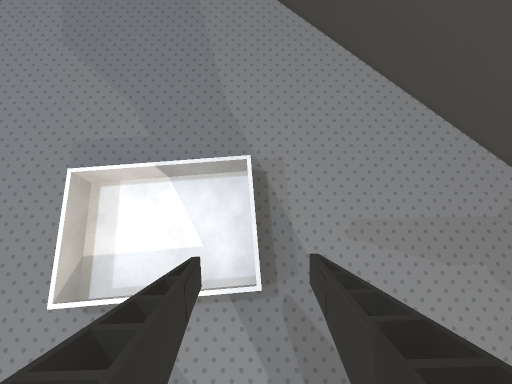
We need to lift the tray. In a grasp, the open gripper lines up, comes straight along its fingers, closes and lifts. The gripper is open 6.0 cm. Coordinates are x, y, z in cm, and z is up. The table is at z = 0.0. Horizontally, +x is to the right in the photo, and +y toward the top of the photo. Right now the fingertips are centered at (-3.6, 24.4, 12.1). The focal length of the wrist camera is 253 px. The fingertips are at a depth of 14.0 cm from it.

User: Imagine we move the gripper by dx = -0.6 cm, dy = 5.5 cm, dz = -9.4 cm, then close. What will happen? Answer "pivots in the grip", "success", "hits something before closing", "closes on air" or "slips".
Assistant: success

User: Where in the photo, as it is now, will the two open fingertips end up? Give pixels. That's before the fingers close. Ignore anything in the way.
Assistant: (218, 211) and (280, 209)

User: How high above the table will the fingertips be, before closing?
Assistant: 2.7 cm

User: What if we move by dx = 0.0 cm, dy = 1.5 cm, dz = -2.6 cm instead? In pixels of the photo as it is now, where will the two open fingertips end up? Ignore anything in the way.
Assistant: (210, 247) and (300, 244)

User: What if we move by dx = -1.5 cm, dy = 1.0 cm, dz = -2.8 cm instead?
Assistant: (188, 255) and (278, 253)
